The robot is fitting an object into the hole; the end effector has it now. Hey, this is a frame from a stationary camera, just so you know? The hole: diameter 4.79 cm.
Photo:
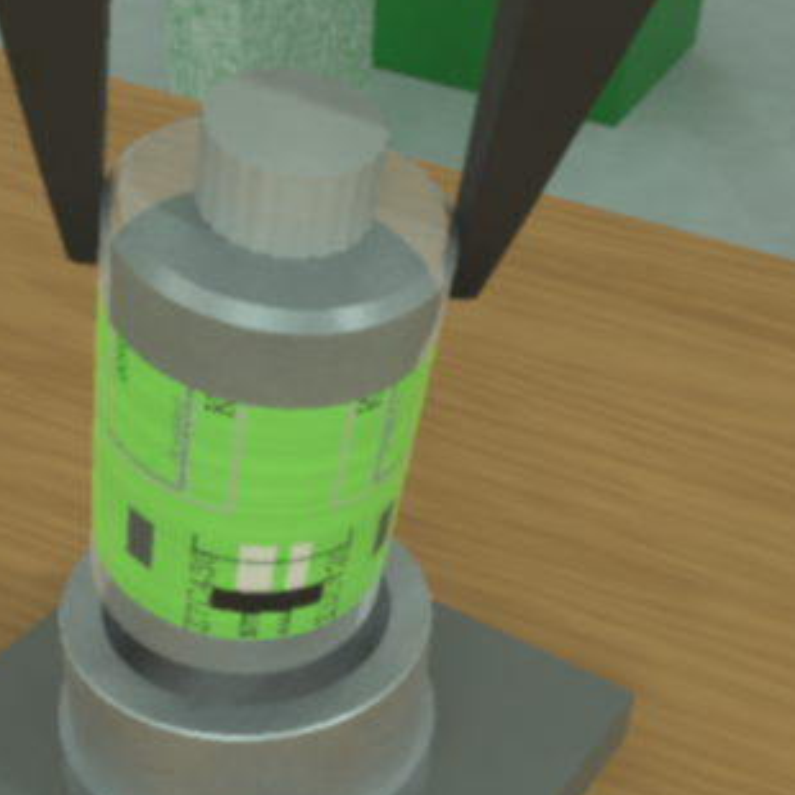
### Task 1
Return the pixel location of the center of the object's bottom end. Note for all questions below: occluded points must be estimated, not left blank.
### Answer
(236, 566)
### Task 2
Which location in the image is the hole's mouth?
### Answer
(247, 601)
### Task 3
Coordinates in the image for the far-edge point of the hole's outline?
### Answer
(245, 510)
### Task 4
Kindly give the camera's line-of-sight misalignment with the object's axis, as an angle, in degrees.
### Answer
40
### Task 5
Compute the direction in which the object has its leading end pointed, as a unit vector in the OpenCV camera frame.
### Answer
[-0.17, 0.67, 0.72]
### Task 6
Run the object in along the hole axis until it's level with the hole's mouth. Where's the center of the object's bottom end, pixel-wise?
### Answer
(237, 615)
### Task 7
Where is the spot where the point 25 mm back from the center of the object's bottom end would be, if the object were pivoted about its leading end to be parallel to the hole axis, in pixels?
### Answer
(233, 440)
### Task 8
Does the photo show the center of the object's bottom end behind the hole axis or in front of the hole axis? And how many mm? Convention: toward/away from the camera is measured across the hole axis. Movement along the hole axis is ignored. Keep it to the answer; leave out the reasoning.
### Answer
3.4 mm in front
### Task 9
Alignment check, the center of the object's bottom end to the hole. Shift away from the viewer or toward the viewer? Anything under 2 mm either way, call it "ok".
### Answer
Away
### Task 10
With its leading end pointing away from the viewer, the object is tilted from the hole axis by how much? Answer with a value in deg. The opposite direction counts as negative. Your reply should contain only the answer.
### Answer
9
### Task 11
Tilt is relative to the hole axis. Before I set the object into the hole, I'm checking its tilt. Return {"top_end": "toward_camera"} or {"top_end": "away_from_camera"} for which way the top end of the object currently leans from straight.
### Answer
{"top_end": "toward_camera"}
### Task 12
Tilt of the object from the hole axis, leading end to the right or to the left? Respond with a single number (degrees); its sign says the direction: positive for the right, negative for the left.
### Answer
-6
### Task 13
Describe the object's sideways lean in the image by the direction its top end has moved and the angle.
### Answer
Right, 6°
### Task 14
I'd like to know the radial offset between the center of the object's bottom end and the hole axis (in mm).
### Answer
3.8
